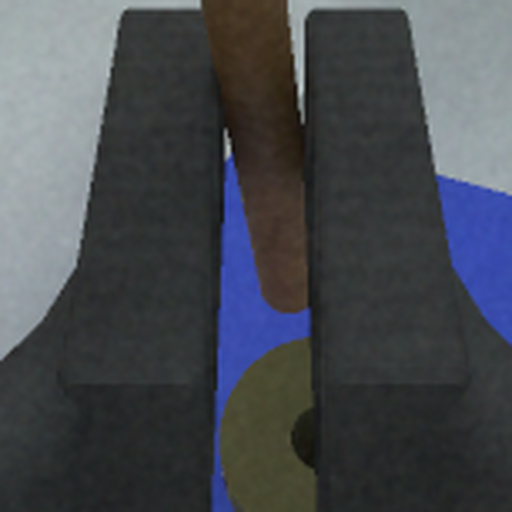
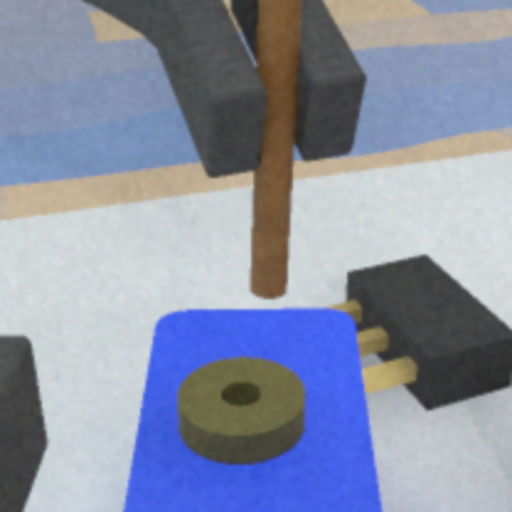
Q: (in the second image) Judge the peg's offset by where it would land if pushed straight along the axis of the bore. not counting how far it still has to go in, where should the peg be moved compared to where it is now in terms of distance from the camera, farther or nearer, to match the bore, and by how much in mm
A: farther, 4.1 mm
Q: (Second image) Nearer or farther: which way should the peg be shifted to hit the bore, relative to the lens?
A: Farther
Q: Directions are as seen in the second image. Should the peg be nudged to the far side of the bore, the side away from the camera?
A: Yes
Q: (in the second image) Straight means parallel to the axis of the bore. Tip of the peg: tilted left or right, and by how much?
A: Left by 3°
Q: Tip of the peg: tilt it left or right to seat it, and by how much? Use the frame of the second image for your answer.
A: Right by 3°
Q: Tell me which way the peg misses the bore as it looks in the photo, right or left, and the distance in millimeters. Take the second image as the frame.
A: Right, 4.0 millimeters
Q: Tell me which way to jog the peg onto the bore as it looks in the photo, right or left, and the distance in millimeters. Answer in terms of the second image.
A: Left, 4.0 millimeters
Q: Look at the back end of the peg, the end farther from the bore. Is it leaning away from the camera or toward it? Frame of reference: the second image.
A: Away
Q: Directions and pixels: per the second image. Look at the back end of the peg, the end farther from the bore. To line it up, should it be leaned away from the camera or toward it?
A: Toward it
